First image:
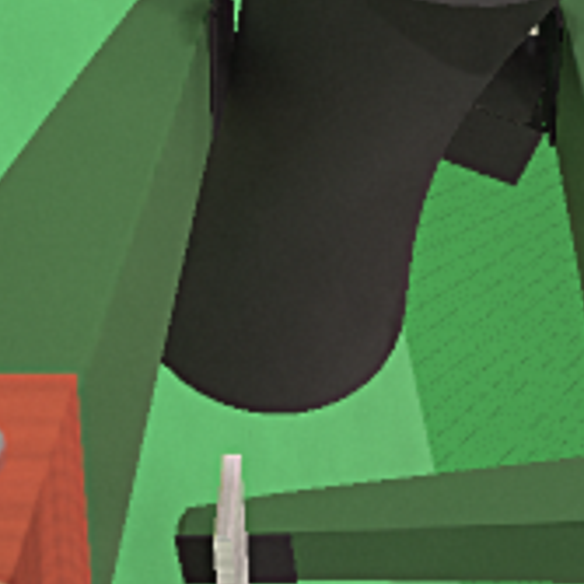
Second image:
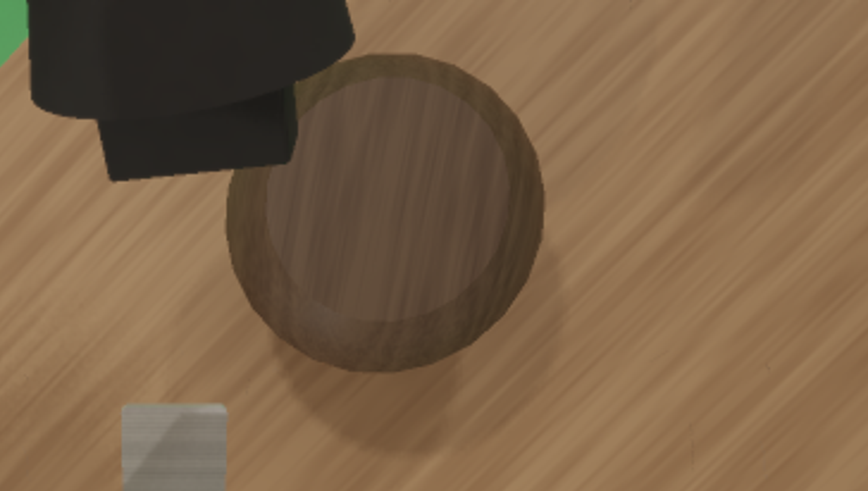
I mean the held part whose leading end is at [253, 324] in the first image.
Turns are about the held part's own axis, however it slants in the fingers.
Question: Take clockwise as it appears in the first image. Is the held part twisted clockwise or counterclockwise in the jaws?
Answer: clockwise
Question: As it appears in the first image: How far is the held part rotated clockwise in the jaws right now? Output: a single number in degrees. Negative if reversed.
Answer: +13
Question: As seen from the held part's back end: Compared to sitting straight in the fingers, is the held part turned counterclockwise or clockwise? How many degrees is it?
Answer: 13° clockwise
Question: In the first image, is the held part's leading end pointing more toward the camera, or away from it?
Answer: away
